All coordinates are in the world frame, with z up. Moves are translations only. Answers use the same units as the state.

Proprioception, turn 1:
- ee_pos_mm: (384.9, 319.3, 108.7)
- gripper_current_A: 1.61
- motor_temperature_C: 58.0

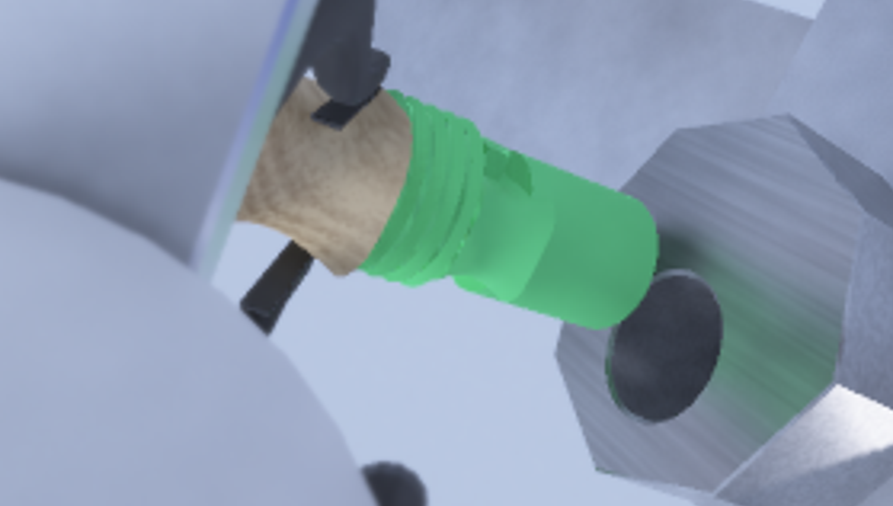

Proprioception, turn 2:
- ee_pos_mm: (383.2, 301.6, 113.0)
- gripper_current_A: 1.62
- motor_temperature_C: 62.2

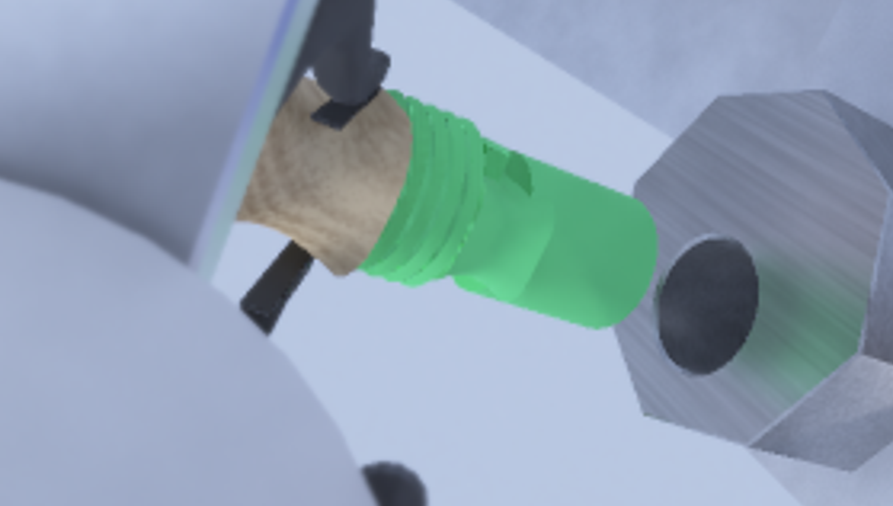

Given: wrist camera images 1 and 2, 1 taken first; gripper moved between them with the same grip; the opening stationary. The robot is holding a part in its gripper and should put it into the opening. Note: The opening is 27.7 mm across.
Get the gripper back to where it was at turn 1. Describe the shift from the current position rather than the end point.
(1.7, 17.7, -4.3)
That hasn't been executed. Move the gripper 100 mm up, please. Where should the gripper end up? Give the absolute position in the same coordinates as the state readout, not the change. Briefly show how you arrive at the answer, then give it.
Now at (383.2, 301.6, 113.0)
Move by (0.0, 0.0, 100.0)
x: 383.2 + 0.0 = 383.2
y: 301.6 + 0.0 = 301.6
z: 113.0 + 100.0 = 213.0
Final answer: (383.2, 301.6, 213.0)
